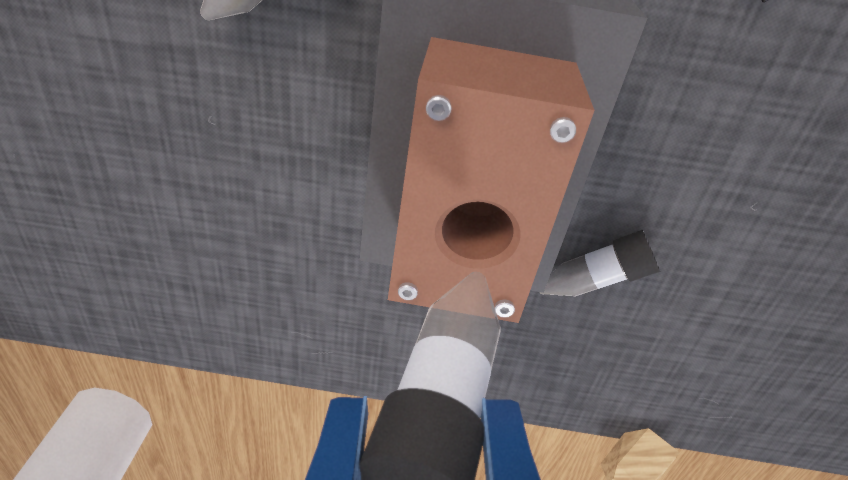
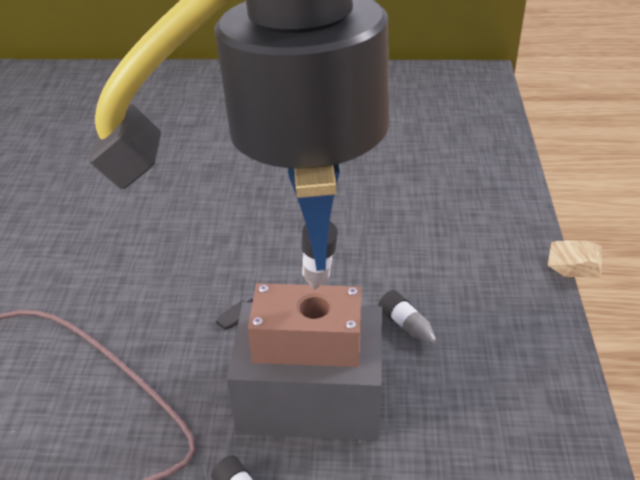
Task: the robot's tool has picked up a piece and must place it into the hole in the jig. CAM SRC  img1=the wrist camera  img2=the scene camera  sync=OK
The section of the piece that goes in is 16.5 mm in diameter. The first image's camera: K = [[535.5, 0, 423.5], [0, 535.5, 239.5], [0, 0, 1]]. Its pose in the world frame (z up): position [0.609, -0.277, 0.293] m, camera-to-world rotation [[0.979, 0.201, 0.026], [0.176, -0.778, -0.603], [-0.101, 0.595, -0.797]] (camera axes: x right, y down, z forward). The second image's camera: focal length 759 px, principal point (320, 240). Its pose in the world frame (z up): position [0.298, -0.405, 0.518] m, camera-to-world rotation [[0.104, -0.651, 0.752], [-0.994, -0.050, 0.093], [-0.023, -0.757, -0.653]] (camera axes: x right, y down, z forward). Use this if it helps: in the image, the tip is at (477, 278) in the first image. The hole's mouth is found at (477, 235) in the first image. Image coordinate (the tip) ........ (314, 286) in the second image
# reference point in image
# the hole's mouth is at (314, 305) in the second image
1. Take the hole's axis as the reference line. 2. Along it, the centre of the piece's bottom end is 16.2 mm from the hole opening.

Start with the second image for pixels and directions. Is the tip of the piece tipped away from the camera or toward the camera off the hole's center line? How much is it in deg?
Away, 10.5°

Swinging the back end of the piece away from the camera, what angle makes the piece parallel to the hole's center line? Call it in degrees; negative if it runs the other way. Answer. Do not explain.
10.5

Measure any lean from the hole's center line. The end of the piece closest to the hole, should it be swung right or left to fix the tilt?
It should be swung right.

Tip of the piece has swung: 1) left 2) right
1
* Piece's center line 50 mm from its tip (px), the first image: (416, 474)
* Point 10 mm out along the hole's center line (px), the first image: (476, 259)
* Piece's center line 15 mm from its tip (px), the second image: (316, 271)
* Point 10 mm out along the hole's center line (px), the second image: (314, 294)
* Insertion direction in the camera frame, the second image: [0.02, 0.76, 0.65]
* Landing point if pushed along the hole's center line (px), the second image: (315, 305)
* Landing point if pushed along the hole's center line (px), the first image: (478, 238)

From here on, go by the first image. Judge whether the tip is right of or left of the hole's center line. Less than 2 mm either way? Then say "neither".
neither

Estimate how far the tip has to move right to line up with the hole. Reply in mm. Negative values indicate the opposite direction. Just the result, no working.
-0.4
